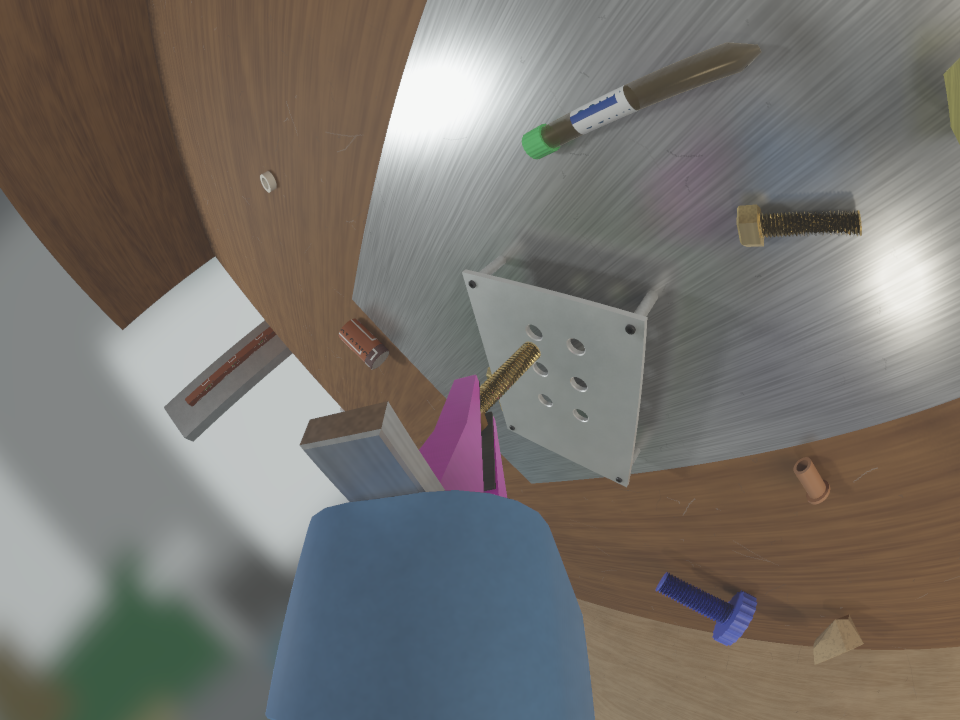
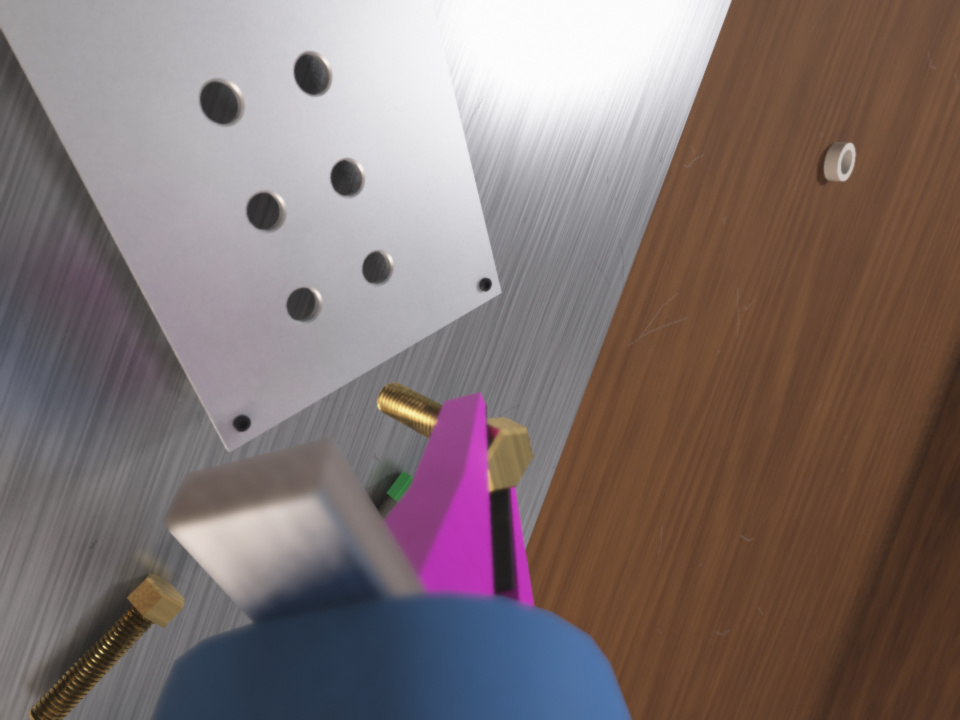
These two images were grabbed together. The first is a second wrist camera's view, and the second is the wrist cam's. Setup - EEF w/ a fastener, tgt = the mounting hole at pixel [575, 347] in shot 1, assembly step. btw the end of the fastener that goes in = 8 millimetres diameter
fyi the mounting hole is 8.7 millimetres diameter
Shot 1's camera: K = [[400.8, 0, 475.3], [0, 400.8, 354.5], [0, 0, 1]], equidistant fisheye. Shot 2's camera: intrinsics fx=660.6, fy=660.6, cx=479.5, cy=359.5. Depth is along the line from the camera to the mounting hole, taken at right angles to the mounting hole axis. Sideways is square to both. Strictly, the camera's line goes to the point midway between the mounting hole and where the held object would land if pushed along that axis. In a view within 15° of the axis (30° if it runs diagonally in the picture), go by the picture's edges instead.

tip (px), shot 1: (532, 349)
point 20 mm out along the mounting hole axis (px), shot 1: (551, 376)
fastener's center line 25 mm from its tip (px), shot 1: (489, 393)
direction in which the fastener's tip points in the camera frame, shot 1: [0.66, -0.60, 0.46]
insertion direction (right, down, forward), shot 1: [0.63, -0.62, 0.47]
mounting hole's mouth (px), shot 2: (304, 305)
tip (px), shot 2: (390, 397)
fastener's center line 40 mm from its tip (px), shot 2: (507, 459)
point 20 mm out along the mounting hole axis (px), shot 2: (342, 322)
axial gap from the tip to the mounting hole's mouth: 26 mm
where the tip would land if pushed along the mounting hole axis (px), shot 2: (337, 368)
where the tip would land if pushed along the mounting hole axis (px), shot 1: (568, 309)
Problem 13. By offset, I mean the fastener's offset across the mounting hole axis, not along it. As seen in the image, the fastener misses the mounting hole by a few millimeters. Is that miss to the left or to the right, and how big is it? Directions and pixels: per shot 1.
To the left, 13 mm
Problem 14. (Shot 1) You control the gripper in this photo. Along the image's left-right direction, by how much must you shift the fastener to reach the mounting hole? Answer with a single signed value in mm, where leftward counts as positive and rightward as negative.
-13 mm
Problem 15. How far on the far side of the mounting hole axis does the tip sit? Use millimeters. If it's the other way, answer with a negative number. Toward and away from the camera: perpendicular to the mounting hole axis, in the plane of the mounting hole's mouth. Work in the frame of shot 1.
-15
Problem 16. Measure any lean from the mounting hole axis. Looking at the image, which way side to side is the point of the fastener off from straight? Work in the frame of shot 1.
Right
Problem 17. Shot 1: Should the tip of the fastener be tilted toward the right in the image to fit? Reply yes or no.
no
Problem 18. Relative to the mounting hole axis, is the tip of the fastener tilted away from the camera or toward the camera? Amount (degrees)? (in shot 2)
toward, 2°
